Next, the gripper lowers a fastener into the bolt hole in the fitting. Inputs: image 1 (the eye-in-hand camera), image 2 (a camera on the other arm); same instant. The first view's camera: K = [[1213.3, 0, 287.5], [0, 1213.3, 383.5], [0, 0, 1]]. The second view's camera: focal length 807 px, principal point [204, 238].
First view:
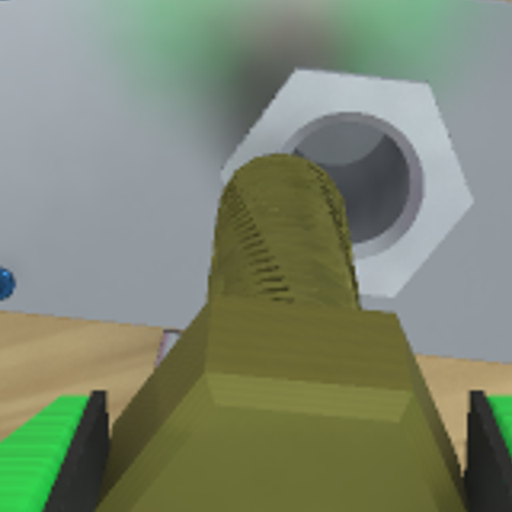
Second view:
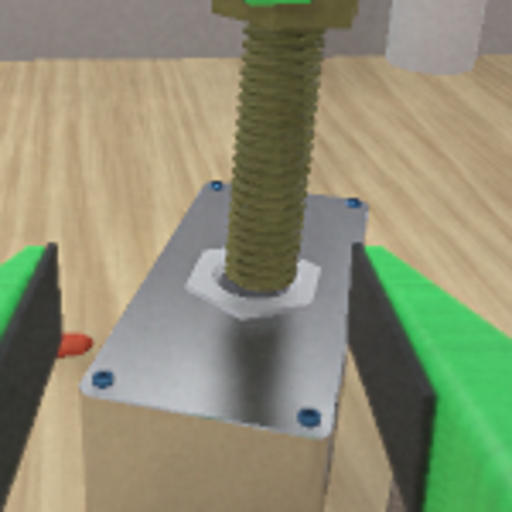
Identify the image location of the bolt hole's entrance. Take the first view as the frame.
[347, 188]
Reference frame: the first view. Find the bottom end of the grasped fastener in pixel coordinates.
[281, 213]
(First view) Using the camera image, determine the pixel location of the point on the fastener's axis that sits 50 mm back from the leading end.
[284, 357]
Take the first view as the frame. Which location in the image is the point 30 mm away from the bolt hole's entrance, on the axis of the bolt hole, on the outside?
[356, 253]
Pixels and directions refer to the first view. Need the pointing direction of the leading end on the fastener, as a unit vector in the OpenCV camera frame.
[-0.01, -0.46, 0.89]
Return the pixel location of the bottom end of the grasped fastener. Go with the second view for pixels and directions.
[260, 274]
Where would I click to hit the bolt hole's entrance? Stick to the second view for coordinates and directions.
[255, 275]
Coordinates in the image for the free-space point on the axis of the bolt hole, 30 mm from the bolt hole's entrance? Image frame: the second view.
[261, 179]
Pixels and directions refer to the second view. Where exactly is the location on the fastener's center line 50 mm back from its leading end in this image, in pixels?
[278, 94]
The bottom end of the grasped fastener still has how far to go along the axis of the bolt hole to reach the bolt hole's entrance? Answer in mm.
6.8 mm
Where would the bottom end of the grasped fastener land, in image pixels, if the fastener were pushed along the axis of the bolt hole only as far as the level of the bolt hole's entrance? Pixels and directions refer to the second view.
[259, 295]
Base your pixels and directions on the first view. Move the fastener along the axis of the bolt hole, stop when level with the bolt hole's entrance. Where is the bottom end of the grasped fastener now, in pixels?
[281, 199]
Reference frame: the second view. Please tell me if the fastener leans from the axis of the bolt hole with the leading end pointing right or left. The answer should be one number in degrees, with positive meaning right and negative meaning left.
-1
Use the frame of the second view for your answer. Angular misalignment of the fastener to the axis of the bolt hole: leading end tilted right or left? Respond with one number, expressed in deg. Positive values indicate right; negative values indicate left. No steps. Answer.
-1
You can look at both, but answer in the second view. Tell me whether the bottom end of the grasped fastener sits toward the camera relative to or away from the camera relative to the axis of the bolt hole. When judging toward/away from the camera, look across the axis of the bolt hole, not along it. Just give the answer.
Toward
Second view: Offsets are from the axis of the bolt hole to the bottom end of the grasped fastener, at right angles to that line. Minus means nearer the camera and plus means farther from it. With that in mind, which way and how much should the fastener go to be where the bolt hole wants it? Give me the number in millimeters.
+10.5 mm
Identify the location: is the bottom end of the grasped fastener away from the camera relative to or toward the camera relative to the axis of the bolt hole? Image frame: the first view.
Away
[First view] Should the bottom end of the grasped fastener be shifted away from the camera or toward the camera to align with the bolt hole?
Toward
